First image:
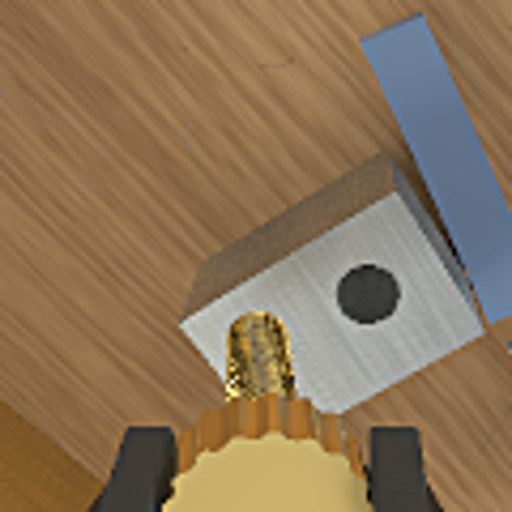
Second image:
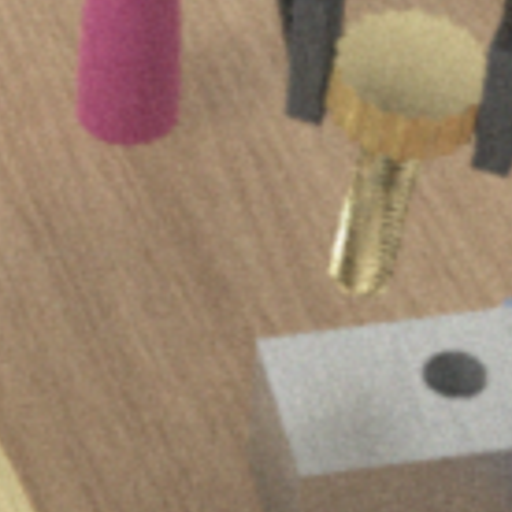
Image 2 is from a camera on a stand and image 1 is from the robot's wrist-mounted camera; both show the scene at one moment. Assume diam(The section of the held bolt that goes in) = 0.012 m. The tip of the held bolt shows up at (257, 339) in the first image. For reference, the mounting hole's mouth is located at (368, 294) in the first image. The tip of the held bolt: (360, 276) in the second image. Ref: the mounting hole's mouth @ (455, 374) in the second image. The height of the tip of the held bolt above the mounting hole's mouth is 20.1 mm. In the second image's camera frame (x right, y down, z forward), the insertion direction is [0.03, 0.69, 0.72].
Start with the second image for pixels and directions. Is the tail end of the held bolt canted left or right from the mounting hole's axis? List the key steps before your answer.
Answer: Tip at (360, 276)
50 mm back along its center line: (405, 96)
If it were straight, that would be at (382, 88)
The difference has a component of 23.6 px right
At about 5.51 px/mm, that's 23.6 / 5.51 = 4.3 mm
Its tail end leans asin(4.3 / 50) = 5° that way, so its tip points left
Answer: right

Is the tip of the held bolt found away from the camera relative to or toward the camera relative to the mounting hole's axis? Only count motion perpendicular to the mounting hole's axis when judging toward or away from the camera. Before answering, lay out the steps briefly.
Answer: The second image: tip at (360, 276), mounting hole at (455, 374)
The first image: tip at (257, 339), mounting hole at (368, 294)
Let g be the gap along the axis, d the offset away from the second image's camera, and s the offset to the right in the second image
s ≈ -20.8 mm
In the second image it looks 16.1 mm out along the axis: 0.68 g + 0.73 d + 0.02 s = 16.1
In the first image it looks 6.2 mm out along the axis: 0.38 g - 0.92 d - 0.1 s = 6.2
Solving: g = 20.2 mm, d = 3.8 mm
Answer: away

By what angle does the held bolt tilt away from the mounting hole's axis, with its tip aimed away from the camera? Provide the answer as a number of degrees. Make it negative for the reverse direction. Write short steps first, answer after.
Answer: Tip at (360, 276)
50 mm back along its center line: (405, 96)
If it were straight, that would be at (382, 88)
The difference has a component of 4.3 px toward the camera
At about 3.71 px/mm, that's 4.3 / 3.71 = 1.2 mm
Its tail end leans asin(1.2 / 50) = 1° that way, so its tip points away from the camera
Answer: +1
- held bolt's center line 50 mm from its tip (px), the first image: (266, 490)
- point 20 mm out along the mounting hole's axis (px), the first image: (372, 335)
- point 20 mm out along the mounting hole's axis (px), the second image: (465, 305)
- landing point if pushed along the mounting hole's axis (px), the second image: (351, 346)
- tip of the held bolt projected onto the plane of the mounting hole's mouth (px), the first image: (264, 297)
